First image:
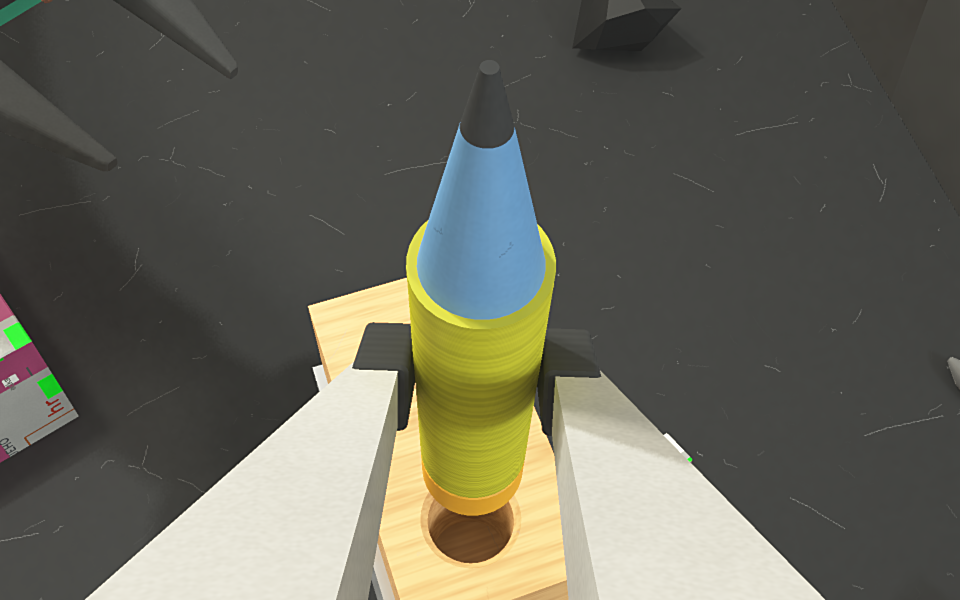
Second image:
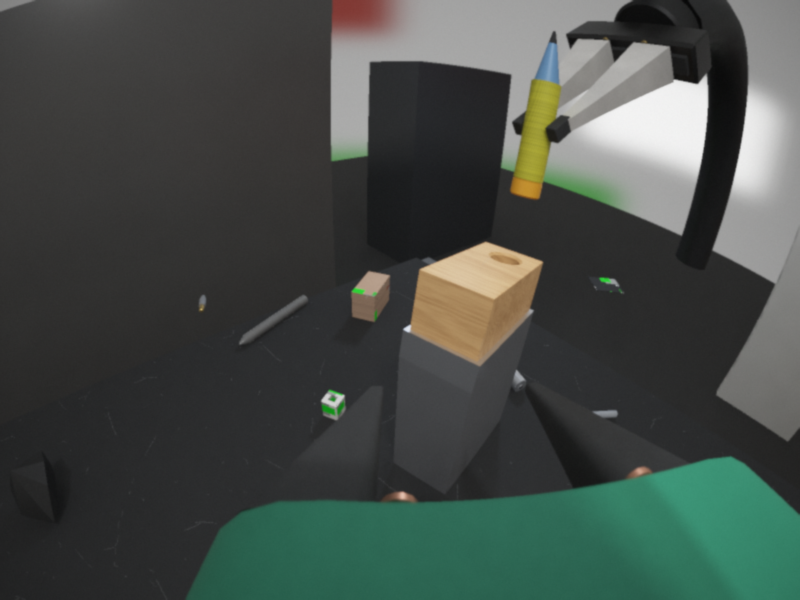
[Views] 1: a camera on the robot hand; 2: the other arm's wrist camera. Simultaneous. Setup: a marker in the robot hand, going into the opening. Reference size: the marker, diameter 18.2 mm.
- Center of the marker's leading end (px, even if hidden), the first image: (472, 468)
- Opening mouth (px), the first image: (470, 518)
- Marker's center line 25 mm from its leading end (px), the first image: (474, 413)
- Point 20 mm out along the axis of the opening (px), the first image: (472, 485)
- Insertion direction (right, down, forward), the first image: [-0.02, 0.52, 0.86]
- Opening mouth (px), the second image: (505, 258)
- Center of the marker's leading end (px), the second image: (524, 195)
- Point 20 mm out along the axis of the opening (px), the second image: (512, 227)
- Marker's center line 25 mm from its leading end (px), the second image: (533, 155)
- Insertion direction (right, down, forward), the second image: [-0.13, 0.89, 0.44]
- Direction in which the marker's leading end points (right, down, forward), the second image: [-0.14, 0.89, 0.43]
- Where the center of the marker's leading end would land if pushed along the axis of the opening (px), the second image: (510, 257)
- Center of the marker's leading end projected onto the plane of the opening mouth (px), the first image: (470, 538)
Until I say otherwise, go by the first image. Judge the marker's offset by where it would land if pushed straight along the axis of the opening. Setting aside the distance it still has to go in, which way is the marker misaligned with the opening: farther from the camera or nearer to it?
Nearer
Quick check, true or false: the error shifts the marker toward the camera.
True
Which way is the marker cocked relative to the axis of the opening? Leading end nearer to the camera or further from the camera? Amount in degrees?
Further, 1°
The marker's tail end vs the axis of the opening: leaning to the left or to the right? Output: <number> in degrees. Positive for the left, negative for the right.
0
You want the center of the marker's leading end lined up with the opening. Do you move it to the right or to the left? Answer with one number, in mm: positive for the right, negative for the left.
0
